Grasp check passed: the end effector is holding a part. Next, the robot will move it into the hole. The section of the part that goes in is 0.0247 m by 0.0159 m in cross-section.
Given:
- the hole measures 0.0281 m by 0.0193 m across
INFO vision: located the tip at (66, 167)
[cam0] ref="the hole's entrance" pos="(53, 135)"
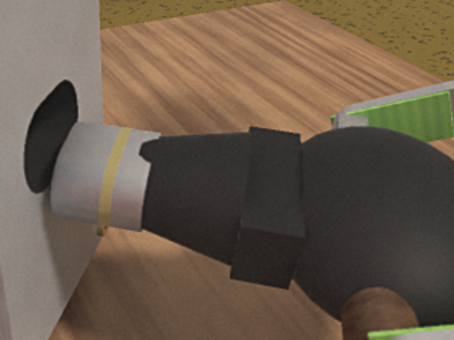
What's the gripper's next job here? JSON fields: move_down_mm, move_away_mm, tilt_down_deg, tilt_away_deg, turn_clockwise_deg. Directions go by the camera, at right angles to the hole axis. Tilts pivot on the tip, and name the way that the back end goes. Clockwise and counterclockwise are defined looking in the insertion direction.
{"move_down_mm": -6.2, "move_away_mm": -6.7, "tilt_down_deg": 0, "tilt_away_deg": -7, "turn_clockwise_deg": 2}
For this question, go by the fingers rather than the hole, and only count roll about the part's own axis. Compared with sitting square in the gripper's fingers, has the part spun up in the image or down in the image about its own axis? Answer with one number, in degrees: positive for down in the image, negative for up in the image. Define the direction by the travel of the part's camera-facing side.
1
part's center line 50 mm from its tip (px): (303, 207)
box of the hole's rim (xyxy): [23, 79, 78, 193]
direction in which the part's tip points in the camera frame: [-0.97, -0.17, 0.15]
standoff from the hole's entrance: 2 mm
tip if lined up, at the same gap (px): (60, 136)
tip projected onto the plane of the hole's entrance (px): (60, 166)
